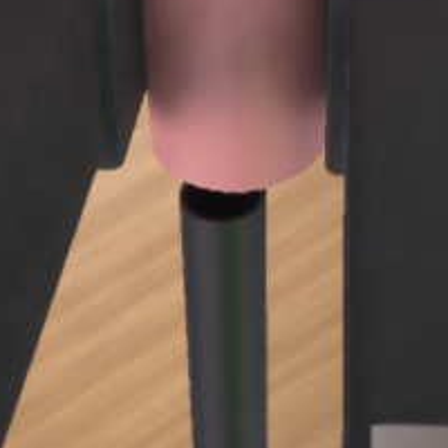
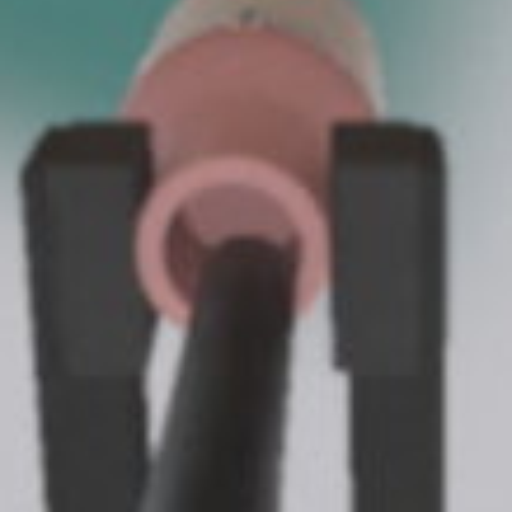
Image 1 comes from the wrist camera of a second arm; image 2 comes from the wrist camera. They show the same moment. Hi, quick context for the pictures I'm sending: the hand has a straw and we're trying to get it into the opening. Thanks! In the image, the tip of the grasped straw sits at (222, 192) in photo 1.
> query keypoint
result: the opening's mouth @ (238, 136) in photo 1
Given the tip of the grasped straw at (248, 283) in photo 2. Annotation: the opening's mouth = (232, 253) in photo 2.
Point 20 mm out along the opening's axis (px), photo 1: (241, 268)
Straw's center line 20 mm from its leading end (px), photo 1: (226, 319)
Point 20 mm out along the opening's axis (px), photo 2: (223, 301)
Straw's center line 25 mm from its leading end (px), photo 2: (238, 349)
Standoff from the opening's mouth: 7.1 mm
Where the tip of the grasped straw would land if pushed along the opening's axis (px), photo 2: (251, 267)
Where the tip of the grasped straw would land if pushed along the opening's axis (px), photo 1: (221, 143)
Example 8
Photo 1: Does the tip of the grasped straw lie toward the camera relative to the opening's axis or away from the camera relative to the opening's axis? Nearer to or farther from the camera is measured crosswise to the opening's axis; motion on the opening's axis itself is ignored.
Toward
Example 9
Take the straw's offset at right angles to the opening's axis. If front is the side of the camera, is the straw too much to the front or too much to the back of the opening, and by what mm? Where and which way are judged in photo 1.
Too much to the front, 1.2 mm.
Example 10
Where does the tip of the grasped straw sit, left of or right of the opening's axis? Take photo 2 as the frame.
Right
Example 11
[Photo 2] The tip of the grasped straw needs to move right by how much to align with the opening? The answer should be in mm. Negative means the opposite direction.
-1.9
